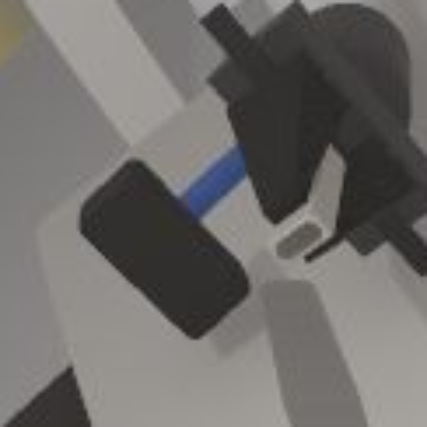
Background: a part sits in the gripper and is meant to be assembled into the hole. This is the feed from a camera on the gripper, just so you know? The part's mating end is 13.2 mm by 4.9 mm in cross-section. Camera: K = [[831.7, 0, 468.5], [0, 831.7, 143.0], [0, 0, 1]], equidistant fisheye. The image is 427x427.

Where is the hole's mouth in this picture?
[298, 241]
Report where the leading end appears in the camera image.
[286, 285]
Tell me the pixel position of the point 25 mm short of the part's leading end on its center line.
[298, 324]
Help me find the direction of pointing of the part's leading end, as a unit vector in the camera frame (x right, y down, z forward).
[-0.30, -0.16, 0.94]
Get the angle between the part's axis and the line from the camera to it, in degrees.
20
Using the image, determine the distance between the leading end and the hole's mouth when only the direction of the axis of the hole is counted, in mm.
26.9
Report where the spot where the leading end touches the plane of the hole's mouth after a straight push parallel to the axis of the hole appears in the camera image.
[298, 235]
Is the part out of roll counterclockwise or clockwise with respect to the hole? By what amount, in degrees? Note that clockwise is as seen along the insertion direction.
42 deg clockwise
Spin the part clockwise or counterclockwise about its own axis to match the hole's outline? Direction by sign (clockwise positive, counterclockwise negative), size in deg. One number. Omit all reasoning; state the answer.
-42
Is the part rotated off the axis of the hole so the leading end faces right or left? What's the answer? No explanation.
Left
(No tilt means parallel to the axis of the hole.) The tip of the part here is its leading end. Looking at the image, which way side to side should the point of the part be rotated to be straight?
Right
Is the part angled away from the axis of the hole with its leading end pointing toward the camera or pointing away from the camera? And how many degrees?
14 deg away
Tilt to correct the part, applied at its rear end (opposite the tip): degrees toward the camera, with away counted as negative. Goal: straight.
-14°
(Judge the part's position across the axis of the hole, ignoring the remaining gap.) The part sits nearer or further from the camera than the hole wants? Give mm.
Nearer, 1.9 mm.
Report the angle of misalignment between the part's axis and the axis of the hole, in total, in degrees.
17
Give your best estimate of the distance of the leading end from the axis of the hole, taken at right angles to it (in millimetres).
1.9
